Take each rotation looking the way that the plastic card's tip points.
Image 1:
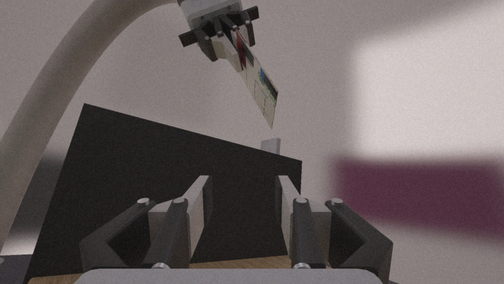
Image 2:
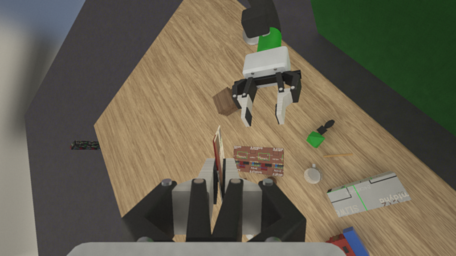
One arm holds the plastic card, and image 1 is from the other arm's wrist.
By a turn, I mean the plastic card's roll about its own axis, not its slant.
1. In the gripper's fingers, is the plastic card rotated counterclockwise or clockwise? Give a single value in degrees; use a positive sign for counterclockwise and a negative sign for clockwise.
7.6
